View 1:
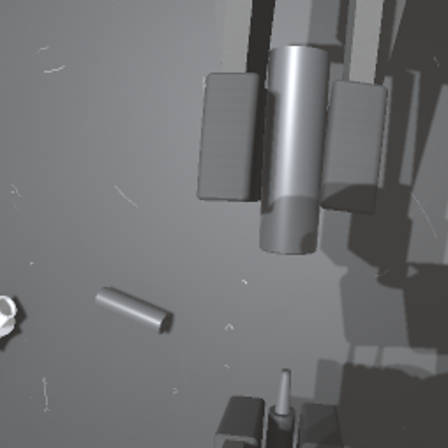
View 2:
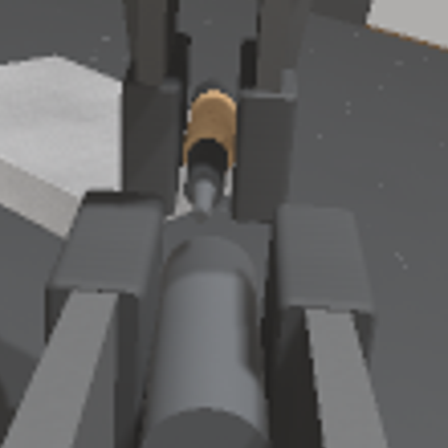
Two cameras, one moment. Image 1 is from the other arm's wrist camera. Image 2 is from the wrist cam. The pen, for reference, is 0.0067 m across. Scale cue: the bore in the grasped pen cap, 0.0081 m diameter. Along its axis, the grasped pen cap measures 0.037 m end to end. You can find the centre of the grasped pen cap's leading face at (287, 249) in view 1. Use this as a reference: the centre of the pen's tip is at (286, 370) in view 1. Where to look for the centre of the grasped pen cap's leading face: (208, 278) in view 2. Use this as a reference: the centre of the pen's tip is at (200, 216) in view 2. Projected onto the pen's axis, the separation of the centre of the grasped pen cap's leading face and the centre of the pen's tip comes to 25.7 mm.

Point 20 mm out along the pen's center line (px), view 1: (295, 276)
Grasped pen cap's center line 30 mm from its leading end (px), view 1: (297, 89)
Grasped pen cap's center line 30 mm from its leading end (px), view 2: (205, 419)
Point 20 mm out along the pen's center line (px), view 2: (192, 282)
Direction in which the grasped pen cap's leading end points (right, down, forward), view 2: [-0.03, -0.33, 0.94]
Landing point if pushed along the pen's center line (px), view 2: (215, 194)
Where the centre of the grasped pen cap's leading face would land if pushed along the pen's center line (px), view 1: (276, 376)
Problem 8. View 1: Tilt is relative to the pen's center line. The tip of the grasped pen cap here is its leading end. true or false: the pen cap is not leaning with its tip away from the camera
false
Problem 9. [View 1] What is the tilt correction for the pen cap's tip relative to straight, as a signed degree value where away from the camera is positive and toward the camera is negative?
-3°
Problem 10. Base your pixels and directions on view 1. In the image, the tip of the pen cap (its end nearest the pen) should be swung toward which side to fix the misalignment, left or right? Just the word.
left
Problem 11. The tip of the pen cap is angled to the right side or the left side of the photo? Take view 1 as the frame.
It is angled to the right side.
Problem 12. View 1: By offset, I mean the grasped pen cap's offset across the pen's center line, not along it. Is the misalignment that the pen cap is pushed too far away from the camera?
No
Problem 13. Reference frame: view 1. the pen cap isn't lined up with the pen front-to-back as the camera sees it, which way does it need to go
back, away from the camera
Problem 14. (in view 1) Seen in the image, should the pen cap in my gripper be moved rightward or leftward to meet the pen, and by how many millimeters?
Rightward, 1.9 mm
